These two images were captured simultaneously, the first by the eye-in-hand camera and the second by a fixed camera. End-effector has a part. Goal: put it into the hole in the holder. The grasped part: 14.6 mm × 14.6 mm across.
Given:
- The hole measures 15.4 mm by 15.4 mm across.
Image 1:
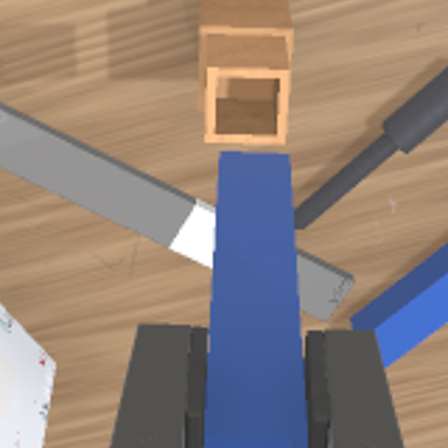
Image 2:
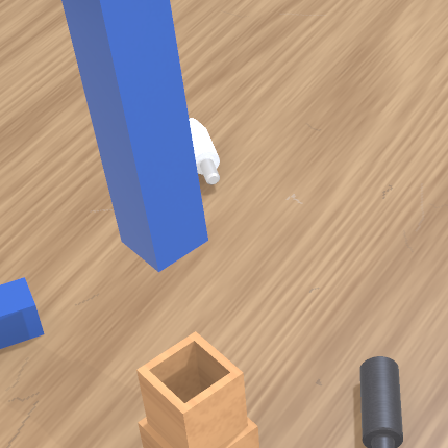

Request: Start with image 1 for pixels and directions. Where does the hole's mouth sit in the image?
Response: (247, 106)
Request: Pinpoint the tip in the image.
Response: (253, 183)
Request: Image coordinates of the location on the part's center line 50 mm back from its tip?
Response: (253, 314)
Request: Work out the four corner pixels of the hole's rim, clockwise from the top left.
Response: (216, 76), (280, 78), (276, 135), (214, 134)
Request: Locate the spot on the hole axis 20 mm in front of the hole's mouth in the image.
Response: (249, 142)
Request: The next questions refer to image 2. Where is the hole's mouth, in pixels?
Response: (189, 371)
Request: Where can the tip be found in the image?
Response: (164, 240)
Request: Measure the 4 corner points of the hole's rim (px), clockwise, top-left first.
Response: (149, 370), (194, 340), (230, 372), (184, 403)
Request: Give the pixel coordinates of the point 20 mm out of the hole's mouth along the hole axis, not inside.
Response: (182, 319)
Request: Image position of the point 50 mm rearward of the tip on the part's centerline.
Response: (126, 54)
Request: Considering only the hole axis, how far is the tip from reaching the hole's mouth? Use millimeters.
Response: 45.0 mm
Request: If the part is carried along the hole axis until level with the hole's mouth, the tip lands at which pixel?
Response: (183, 365)
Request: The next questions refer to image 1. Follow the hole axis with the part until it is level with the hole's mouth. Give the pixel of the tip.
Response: (247, 97)
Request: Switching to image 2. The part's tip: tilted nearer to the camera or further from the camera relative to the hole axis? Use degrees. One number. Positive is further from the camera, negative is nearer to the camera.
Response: 0
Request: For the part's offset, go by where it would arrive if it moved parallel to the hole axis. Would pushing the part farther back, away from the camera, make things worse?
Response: Yes
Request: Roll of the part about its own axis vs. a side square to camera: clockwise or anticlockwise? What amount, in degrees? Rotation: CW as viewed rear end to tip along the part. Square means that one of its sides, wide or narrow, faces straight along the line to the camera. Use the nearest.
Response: anticlockwise, 30°
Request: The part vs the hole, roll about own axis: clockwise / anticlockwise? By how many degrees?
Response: 0°
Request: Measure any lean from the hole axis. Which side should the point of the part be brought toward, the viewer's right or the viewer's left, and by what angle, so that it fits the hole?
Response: The viewer's left, 2°
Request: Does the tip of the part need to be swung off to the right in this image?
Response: No.
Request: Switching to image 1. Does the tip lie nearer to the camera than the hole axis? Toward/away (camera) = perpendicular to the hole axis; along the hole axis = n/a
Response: yes
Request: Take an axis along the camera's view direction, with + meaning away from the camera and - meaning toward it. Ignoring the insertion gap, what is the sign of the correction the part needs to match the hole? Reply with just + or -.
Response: +
